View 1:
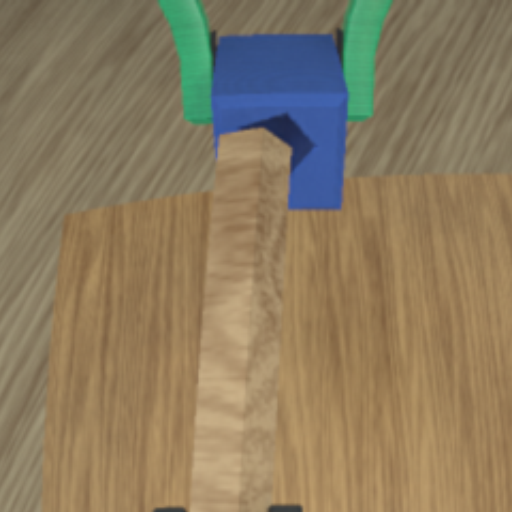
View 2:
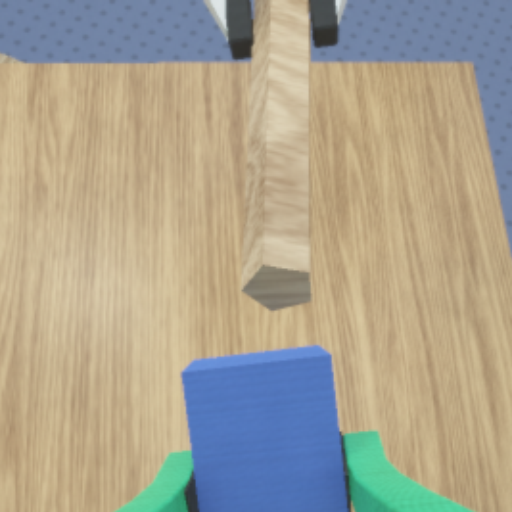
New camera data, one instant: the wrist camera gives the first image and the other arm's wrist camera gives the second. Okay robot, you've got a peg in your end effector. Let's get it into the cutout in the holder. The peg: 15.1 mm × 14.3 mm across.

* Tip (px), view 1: [252, 146]
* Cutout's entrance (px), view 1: [274, 148]
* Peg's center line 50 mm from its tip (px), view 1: [236, 377]
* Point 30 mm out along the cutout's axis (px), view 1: [277, 222]
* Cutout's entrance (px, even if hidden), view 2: [267, 354]
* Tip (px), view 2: [279, 288]
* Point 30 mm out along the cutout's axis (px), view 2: [251, 213]
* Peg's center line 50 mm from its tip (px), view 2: [282, 114]
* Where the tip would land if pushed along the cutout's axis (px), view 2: [286, 350]
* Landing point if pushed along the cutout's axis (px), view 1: [253, 120]

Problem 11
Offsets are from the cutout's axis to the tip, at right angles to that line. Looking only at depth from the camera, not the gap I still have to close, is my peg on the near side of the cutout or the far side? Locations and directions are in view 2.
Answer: It's on the near side.

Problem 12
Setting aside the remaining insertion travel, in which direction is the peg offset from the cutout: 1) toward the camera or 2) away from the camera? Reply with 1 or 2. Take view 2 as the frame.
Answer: 1

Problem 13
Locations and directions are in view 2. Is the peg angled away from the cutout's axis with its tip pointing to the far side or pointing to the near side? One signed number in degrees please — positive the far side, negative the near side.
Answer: -29

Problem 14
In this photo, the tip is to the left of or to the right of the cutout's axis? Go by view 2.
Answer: Right

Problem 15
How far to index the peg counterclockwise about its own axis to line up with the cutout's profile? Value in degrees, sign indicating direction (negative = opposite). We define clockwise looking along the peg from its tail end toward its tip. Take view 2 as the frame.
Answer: 0

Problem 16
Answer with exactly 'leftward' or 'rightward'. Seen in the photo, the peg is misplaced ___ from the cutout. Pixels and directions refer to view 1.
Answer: leftward

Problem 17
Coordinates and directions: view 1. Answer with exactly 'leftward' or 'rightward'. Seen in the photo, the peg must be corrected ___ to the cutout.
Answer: rightward
